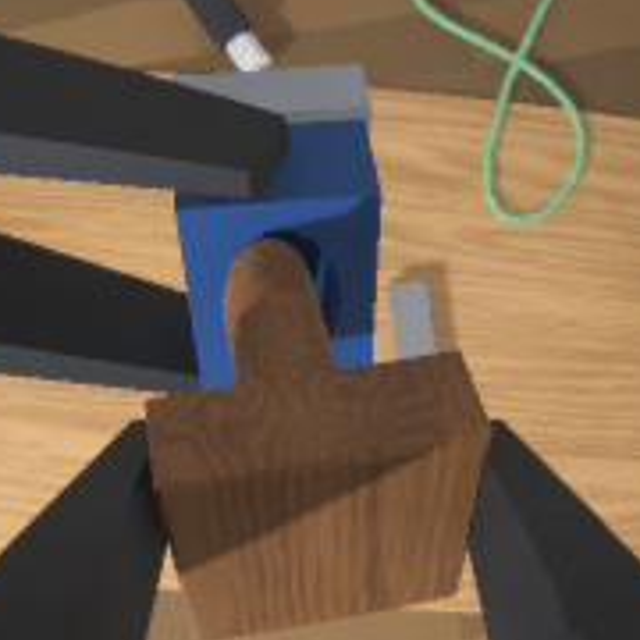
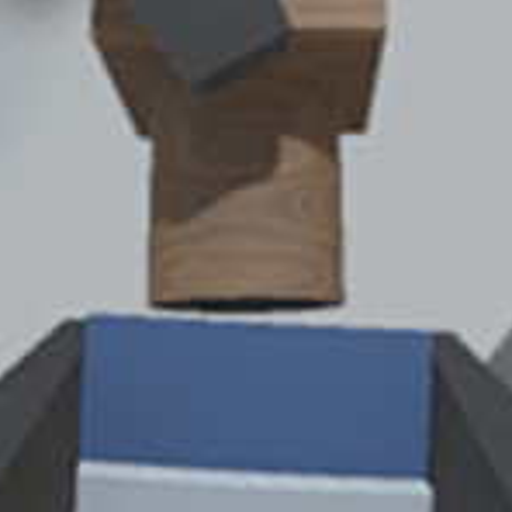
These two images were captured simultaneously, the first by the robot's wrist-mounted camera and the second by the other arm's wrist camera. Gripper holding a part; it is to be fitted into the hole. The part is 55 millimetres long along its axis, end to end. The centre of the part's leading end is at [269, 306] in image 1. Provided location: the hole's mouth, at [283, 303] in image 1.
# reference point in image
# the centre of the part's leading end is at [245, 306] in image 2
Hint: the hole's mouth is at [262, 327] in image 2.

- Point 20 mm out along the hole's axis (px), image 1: [291, 384]
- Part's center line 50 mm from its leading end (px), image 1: [321, 526]
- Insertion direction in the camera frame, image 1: [-0.10, -0.77, 0.63]
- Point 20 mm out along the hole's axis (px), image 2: [268, 210]
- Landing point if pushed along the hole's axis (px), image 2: [244, 325]
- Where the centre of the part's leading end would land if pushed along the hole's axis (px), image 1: [267, 293]
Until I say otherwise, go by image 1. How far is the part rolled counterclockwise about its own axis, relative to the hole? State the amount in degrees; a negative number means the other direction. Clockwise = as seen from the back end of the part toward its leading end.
0
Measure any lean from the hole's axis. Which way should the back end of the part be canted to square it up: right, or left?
It should be canted left.
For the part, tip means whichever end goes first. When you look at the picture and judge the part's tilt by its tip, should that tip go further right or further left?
The tip should go further right.
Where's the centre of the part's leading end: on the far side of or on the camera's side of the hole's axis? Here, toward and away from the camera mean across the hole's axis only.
Camera's side
